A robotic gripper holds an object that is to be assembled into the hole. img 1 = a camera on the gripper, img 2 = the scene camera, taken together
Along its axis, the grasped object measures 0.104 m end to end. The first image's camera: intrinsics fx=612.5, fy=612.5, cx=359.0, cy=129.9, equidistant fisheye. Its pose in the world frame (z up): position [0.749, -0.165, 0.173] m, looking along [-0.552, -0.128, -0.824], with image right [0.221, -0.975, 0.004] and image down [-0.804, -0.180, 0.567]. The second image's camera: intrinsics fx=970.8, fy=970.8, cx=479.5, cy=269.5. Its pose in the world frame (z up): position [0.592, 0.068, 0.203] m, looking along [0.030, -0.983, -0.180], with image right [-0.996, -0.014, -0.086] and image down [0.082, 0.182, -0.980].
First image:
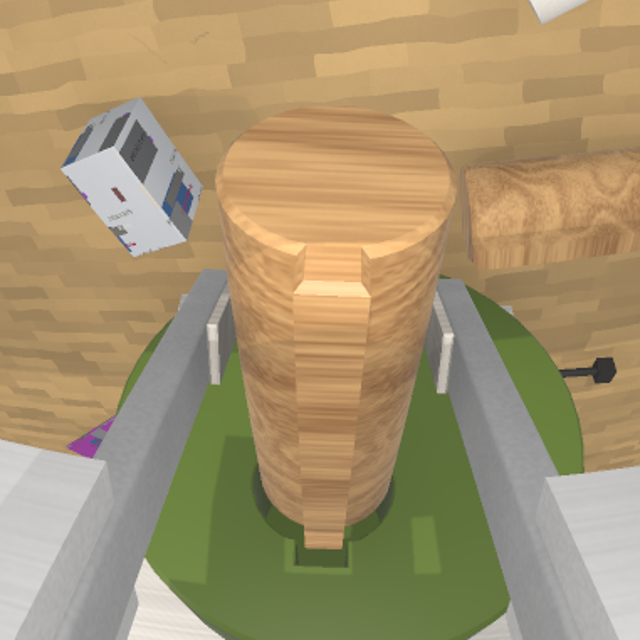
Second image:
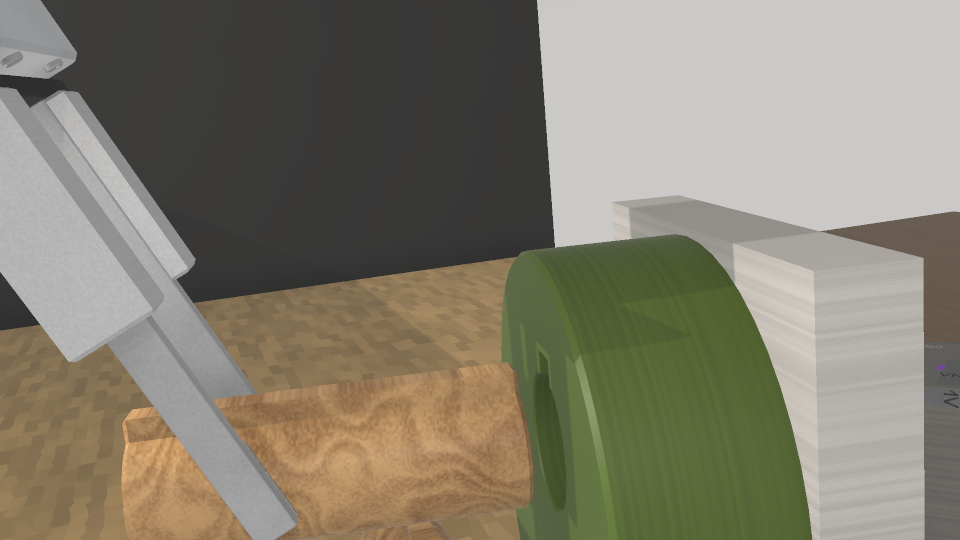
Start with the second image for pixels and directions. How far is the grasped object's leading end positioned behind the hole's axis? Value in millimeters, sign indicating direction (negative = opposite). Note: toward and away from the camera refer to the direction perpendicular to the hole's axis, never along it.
+0.5
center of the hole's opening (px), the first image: (323, 482)
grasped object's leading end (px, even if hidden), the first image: (325, 471)
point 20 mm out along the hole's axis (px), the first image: (324, 453)
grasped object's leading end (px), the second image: (520, 444)
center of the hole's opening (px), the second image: (548, 441)
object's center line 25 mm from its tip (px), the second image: (432, 456)
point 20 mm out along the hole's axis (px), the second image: (478, 450)
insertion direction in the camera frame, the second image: [0.98, -0.11, 0.14]
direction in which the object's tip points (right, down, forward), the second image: [0.98, -0.11, 0.13]
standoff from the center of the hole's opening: 7.8 mm
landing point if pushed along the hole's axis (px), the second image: (548, 440)
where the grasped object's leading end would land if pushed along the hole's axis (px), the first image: (325, 482)
